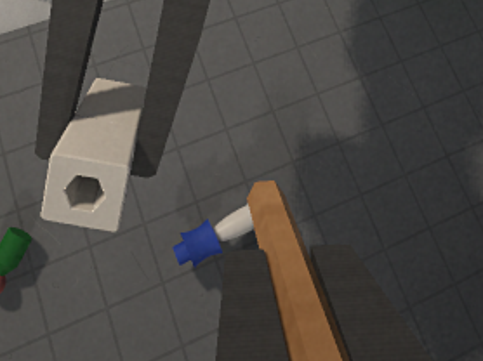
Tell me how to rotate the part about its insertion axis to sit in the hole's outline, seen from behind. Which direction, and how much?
Clockwise, 16 degrees
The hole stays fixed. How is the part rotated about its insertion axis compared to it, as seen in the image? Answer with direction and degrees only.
counterclockwise 16 degrees
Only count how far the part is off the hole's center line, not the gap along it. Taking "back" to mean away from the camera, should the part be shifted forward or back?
back
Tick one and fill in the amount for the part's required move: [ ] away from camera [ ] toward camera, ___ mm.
Away from camera, 4 mm
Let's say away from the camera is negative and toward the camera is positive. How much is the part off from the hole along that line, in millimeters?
+4 mm
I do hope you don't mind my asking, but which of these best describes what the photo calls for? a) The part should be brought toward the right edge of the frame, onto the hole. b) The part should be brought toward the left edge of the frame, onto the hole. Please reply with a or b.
b
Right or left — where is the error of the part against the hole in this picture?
Right
